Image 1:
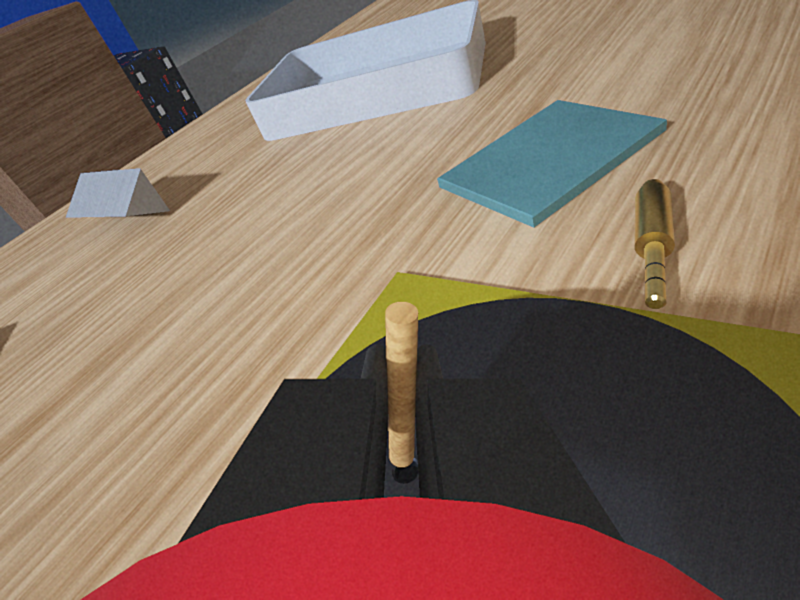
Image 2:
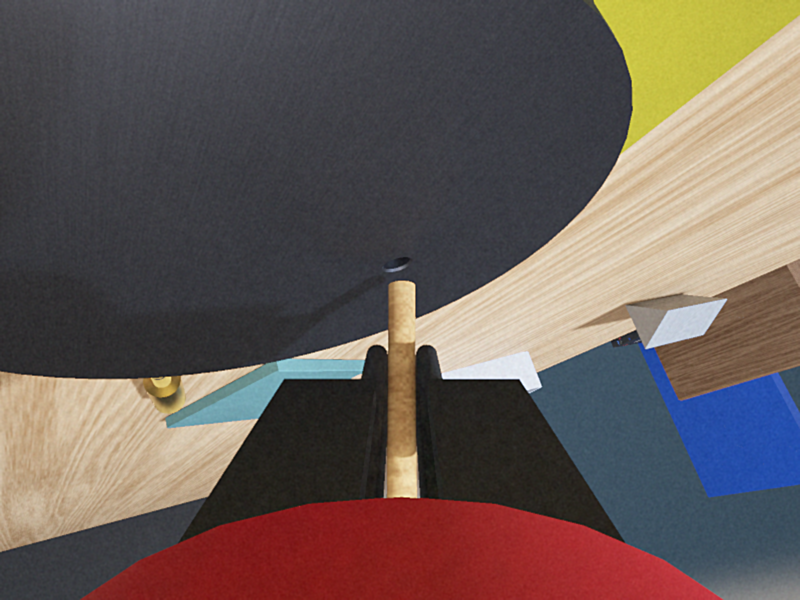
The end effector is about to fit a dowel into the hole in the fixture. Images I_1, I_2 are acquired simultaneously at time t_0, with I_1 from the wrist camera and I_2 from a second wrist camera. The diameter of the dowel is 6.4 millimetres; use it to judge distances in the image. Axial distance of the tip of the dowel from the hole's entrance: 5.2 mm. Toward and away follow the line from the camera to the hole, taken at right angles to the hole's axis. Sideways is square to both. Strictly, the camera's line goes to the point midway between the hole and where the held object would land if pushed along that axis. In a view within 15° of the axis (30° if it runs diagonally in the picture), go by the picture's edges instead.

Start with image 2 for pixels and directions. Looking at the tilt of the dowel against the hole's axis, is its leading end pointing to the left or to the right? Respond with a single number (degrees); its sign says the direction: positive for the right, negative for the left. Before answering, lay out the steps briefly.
Leading end at (401, 285)
30 mm back along its center line: (401, 411)
If it were straight, that would be at (439, 405)
The difference has a component of 38.0 px to the left
At about 4.47 px/mm, that's 38.0 / 4.47 = 8.5 mm
Its tail end leans asin(8.5 / 30) = 16° that way, so its leading end points to the right
So: 16
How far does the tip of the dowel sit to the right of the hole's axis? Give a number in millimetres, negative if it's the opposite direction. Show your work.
Leading end at (401, 285), hole at (397, 264)
Gap along the axis ≈ 5.2 mm
Pushed straight in, it lands at (395, 266)
Its miss has a component of 2.0 px to the left
Scale that way ≈ 4.09 px/mm
Offset = 2.0 / 4.09 = 0.5 mm
So: -0.5
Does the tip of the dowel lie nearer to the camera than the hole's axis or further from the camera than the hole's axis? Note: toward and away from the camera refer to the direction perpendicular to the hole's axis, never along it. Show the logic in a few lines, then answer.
Image 2: leading end at (401, 285), hole at (397, 264)
Image 1: leading end at (401, 455), hole at (405, 469)
Let g be the gap along the axis, d the offset away from image 2's camera, and s the offset to the right in image 2
s ≈ -0.5 mm
In image 2 it looks 5.2 mm out along the axis: 0.93 g + 0.38 d = 5.2
In image 1 it looks 3.5 mm out along the axis: 0.55 g + 0.79 d + 0.28 s = 3.5
Solving: g = 5.2 mm, d = 1.0 mm
So: further
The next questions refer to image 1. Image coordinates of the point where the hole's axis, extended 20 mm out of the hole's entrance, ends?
(382, 427)
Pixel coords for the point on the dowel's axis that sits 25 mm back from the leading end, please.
(401, 395)
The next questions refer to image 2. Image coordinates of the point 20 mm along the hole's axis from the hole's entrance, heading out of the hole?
(421, 341)
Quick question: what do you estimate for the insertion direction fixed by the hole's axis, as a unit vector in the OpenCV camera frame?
[-0.28, -0.91, 0.31]
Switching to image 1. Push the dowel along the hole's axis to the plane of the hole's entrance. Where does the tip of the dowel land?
(407, 466)
